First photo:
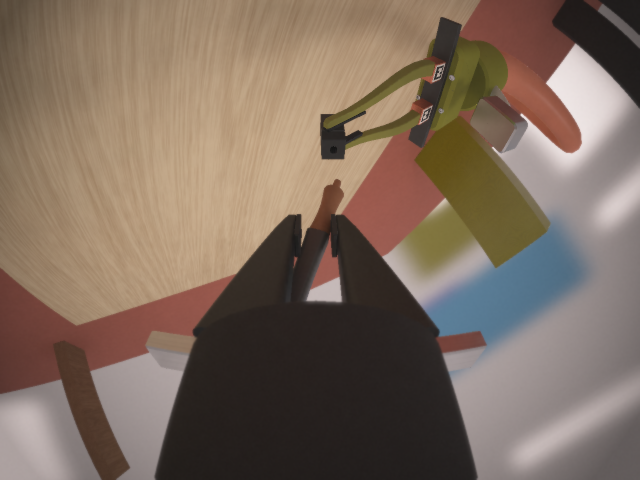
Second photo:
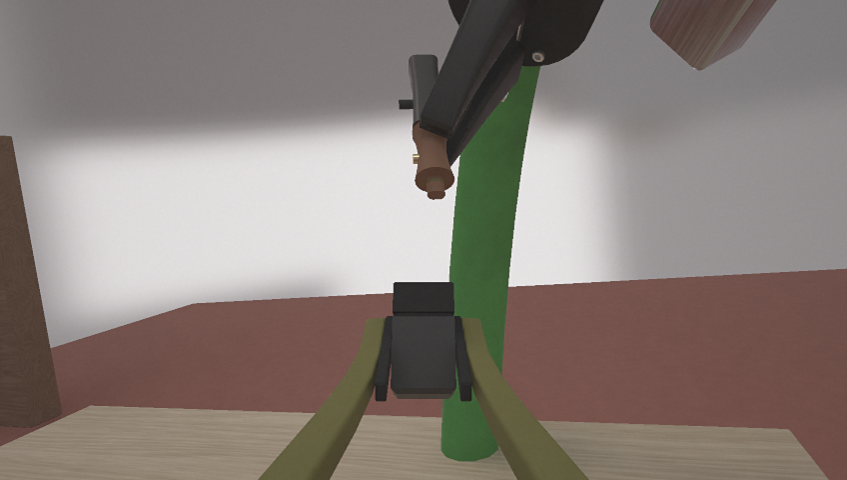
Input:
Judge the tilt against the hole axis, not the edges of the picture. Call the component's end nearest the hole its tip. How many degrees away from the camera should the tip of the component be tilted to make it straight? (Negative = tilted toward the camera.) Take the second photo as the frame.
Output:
20°

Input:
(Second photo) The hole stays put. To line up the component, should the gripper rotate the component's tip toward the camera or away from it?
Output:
Rotate the tip 20° away from the camera.

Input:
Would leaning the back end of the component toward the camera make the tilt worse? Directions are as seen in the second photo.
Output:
No

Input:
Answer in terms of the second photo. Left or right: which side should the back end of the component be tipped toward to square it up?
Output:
Right

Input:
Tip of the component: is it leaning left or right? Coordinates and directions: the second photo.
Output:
Right.

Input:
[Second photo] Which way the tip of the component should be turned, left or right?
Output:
It should be turned to the left.

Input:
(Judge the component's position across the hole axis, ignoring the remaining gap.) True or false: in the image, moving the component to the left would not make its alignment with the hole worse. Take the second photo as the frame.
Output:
True
